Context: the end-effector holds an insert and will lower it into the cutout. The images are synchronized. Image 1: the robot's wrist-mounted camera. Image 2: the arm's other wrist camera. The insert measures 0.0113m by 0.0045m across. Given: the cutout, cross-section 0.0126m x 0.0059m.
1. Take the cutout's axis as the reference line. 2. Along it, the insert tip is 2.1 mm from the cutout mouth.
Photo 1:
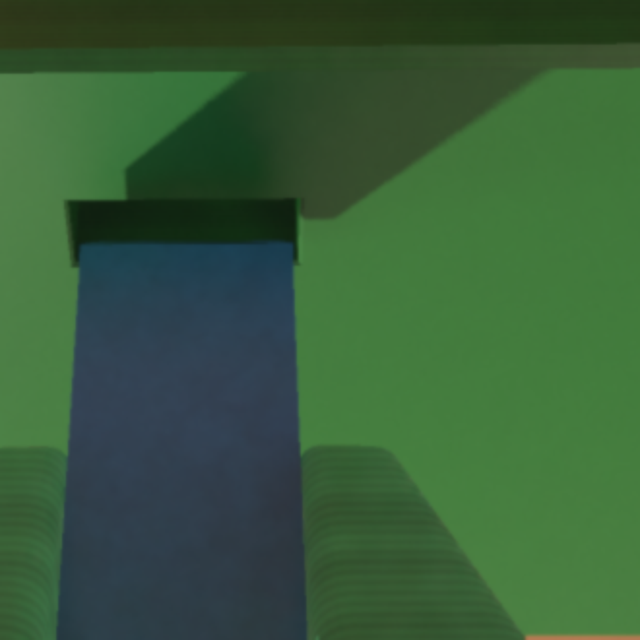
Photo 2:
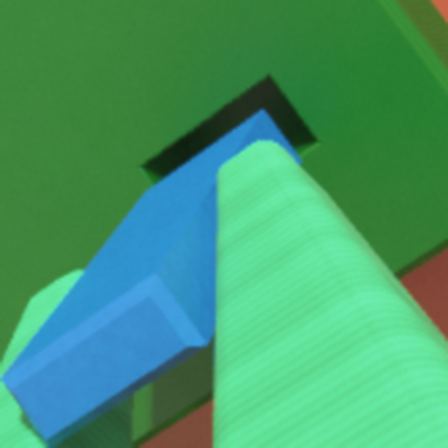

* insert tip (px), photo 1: (187, 258)
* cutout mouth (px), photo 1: (185, 233)
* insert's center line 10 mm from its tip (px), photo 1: (185, 425)
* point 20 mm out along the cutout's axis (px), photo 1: (180, 582)
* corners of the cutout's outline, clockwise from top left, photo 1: (67, 202), (300, 200), (298, 263), (74, 265)
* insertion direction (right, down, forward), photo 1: [0.01, -0.69, 0.72]
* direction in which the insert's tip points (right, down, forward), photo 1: [0.01, -0.69, 0.72]
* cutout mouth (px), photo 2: (227, 155)
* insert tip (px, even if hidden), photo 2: (224, 173)
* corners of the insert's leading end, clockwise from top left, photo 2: (160, 191), (263, 118), (290, 155), (186, 227)
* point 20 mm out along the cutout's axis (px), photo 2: (153, 265)
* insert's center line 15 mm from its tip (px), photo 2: (170, 256)
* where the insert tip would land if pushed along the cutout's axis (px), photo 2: (231, 163)
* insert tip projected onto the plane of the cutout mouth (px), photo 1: (187, 226)
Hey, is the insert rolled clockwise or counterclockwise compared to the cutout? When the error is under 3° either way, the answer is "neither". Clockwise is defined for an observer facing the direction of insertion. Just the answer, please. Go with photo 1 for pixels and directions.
neither
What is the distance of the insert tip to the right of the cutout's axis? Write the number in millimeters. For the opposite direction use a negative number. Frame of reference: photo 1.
0.1
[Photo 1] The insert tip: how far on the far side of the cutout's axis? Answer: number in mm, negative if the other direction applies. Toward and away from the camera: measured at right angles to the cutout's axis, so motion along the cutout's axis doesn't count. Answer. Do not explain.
-0.6
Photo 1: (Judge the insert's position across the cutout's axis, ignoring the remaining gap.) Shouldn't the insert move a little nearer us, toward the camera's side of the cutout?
No
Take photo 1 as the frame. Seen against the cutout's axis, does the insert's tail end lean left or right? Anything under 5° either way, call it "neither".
neither
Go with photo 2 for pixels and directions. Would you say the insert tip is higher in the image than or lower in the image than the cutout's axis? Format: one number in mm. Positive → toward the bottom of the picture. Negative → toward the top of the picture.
0.6
